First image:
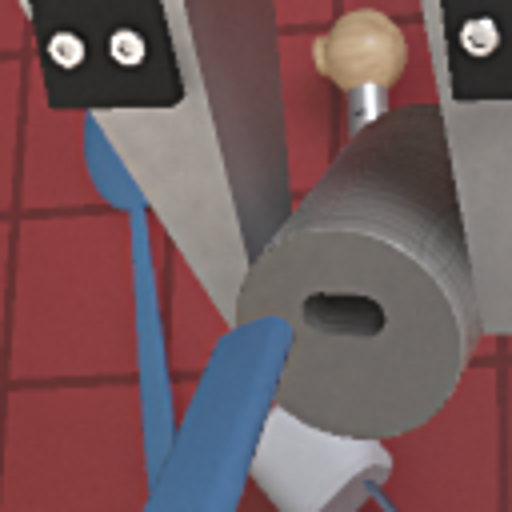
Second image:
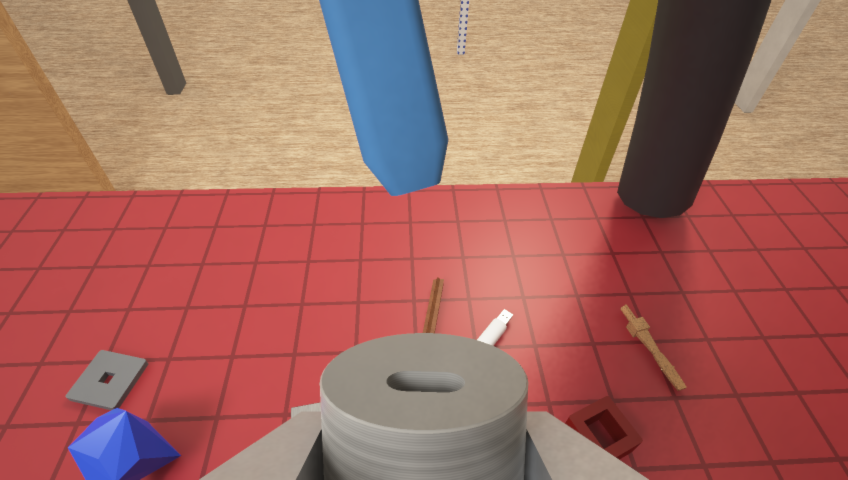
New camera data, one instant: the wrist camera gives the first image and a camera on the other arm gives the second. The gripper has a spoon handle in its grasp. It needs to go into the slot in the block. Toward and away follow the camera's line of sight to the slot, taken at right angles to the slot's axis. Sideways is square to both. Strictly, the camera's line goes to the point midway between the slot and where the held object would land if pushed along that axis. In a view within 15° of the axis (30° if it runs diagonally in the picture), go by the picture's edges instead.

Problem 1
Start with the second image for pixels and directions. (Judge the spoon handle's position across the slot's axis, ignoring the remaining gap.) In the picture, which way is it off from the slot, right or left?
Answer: left

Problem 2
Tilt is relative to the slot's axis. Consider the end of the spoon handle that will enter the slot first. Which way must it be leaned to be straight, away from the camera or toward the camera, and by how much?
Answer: Toward the camera, 7°

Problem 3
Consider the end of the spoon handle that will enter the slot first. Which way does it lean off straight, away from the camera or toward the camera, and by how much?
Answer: Away from the camera, 7°

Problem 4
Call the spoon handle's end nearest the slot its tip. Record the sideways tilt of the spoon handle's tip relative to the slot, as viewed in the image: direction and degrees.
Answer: Right, 13°

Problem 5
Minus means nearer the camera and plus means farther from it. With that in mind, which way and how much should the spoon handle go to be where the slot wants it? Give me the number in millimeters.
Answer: +12.8 mm
